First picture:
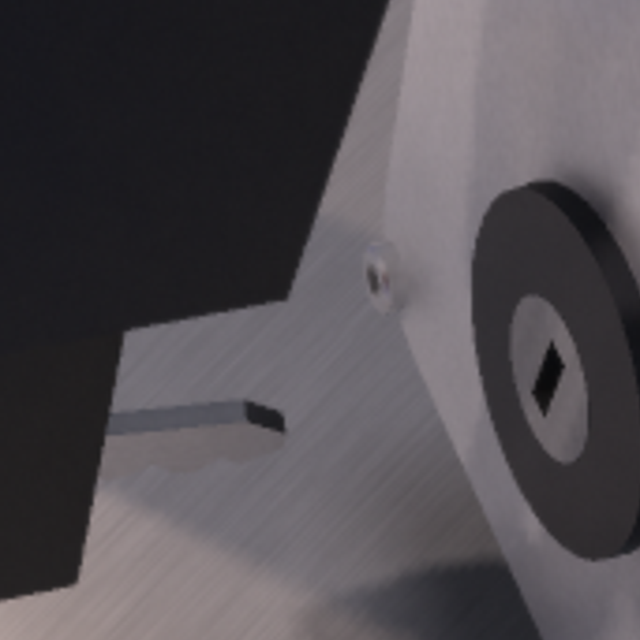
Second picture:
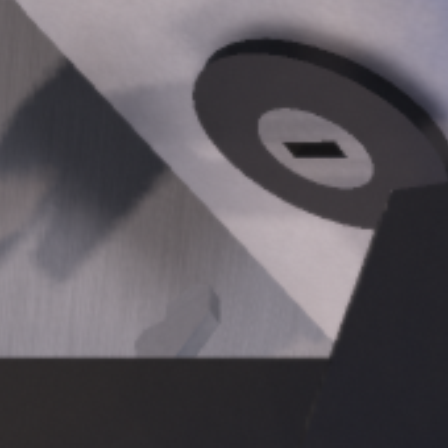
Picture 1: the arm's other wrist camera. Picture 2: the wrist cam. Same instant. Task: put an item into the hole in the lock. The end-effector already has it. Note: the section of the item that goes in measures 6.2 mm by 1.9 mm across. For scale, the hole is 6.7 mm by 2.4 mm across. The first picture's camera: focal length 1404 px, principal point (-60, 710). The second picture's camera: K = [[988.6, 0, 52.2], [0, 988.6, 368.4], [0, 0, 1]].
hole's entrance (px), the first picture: (548, 380)
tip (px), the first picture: (283, 430)
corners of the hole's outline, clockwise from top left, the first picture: (551, 338), (565, 366), (545, 419), (532, 392)
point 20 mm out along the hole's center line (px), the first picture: (273, 463)
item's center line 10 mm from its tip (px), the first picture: (145, 444)
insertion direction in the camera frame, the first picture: [0.96, -0.28, -0.08]
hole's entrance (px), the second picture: (314, 149)
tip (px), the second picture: (207, 291)
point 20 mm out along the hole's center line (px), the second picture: (215, 319)
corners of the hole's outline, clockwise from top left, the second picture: (282, 142), (335, 140), (347, 157), (294, 157)
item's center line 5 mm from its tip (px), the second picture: (178, 330)
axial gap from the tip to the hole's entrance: 18.4 mm
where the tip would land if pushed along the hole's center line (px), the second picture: (300, 133)
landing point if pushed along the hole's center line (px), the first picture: (534, 353)
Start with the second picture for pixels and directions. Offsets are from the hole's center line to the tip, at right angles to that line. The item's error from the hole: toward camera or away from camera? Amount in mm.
Toward camera, 1.5 mm.
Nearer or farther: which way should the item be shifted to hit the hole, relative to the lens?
Farther
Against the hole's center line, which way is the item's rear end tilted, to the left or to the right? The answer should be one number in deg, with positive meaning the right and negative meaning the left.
-5.5
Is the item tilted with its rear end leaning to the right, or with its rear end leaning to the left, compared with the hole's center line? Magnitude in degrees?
5.5 degrees left
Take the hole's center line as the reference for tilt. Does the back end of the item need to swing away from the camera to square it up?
Yes
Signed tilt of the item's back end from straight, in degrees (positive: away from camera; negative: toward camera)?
-10.1°
